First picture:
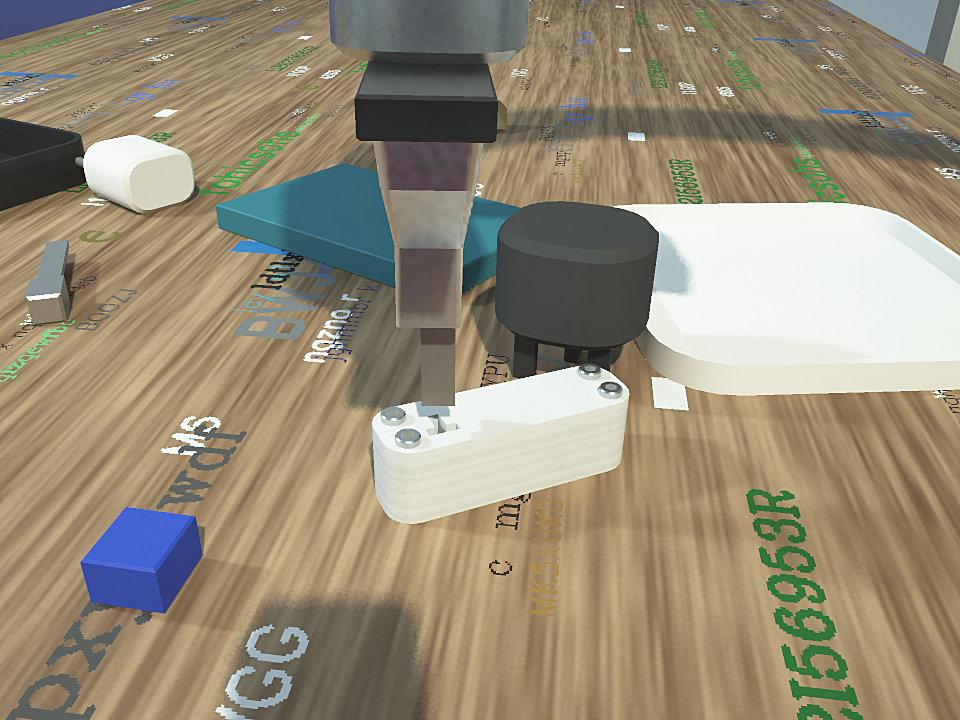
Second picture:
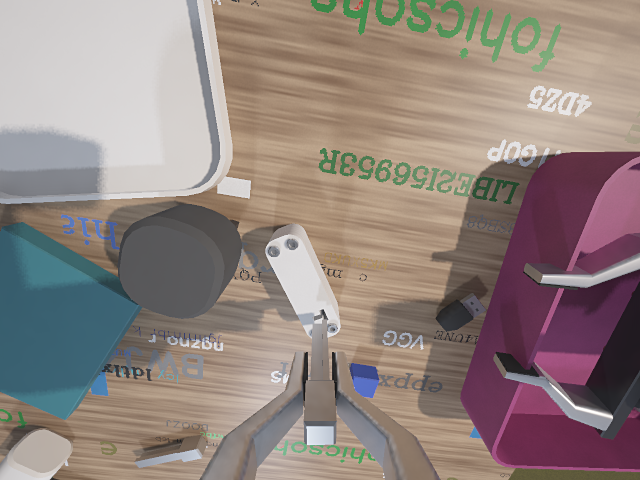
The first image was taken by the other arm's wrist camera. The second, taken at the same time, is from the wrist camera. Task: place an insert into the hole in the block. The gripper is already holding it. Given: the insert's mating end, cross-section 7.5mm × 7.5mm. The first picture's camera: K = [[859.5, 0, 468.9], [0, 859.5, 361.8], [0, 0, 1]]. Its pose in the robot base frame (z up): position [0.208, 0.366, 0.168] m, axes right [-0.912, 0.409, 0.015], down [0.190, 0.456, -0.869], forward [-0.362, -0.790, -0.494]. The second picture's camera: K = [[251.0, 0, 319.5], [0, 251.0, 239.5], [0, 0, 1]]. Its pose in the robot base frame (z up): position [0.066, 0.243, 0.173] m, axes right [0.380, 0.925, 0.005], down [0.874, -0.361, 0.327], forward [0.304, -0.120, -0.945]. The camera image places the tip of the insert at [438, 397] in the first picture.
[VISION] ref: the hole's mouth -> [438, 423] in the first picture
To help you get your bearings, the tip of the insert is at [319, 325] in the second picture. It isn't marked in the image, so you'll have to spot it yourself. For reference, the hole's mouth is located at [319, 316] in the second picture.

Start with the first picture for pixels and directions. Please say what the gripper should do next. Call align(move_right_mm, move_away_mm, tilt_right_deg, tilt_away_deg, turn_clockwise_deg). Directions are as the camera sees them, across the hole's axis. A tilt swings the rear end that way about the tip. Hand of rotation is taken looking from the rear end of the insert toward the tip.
align(0.1, 0.0, 0, 0, -22)
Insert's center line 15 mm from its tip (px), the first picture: [438, 339]
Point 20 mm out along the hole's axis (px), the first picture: [438, 348]
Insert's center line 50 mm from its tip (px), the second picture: [320, 422]
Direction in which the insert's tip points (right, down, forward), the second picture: [0.00, -0.33, 0.95]
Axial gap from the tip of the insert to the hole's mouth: 7 mm
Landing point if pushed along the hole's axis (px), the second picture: [319, 316]
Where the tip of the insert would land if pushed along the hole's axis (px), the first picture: [438, 423]
